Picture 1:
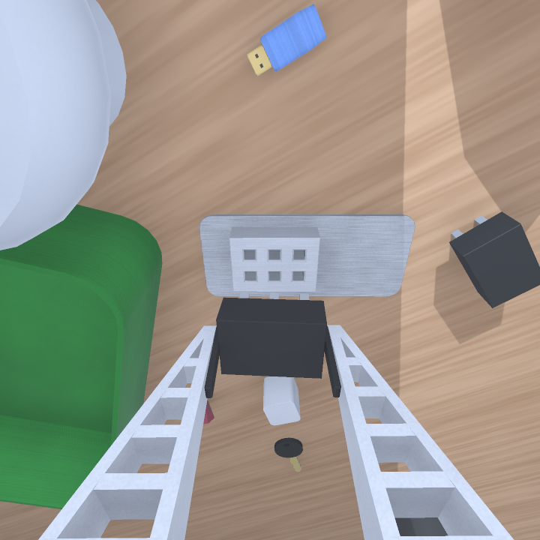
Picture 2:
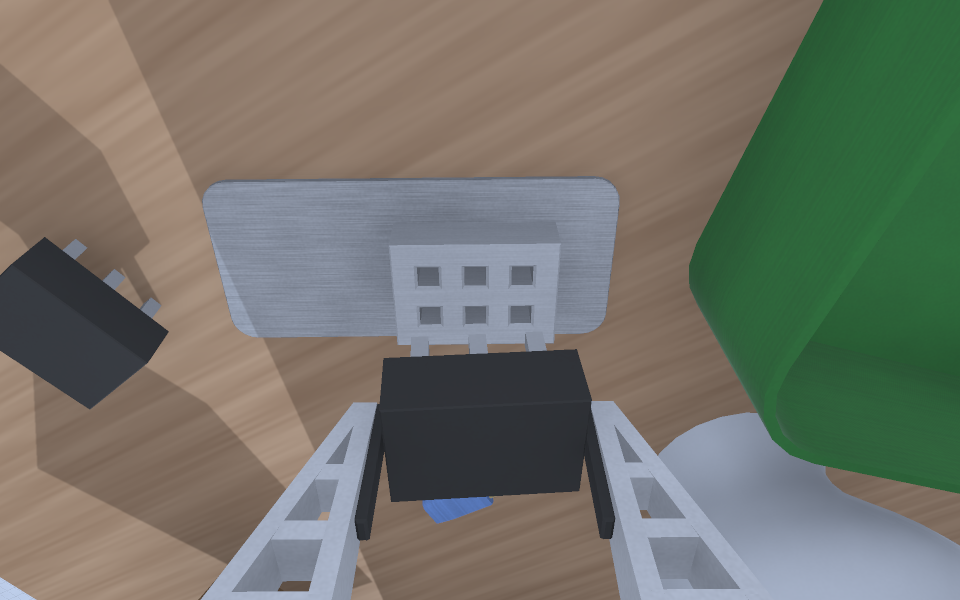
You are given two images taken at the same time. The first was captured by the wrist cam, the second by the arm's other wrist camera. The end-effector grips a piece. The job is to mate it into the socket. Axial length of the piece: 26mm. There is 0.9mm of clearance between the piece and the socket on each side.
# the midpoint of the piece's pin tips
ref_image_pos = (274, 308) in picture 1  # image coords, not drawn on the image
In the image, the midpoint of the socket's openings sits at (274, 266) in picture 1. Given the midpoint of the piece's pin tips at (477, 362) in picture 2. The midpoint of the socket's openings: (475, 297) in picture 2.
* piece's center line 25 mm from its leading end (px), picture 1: (271, 349)
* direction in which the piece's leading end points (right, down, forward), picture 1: [0.06, -0.48, 0.88]
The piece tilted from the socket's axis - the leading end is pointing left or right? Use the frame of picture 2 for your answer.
left
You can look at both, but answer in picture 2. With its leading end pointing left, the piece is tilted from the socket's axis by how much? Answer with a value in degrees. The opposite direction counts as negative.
3
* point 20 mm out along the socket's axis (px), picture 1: (274, 289)
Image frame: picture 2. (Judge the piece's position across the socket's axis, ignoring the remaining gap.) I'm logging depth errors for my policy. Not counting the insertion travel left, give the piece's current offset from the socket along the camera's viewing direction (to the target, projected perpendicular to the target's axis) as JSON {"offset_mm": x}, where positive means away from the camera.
{"offset_mm": -2.5}
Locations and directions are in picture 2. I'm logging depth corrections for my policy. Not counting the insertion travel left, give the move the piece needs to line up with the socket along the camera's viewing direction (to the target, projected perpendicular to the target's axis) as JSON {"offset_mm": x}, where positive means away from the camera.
{"offset_mm": 2.5}
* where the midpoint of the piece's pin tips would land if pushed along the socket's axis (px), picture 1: (274, 270)
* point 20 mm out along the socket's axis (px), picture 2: (476, 343)
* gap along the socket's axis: 30.1 mm
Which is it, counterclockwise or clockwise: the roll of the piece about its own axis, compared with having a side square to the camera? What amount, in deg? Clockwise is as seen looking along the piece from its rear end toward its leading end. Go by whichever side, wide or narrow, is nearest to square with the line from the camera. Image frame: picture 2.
clockwise, 4°
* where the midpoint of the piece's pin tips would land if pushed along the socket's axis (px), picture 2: (475, 289)
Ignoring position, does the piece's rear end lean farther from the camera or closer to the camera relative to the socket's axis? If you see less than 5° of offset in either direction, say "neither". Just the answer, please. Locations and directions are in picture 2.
neither
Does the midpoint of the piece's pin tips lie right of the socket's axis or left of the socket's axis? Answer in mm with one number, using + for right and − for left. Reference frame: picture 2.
0.1
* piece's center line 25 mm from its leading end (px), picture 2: (486, 451)
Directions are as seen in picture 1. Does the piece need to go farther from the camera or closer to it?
Closer to the camera, by 2.5 mm.
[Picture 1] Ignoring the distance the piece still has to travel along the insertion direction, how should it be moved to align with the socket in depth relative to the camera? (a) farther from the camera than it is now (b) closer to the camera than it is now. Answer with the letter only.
b
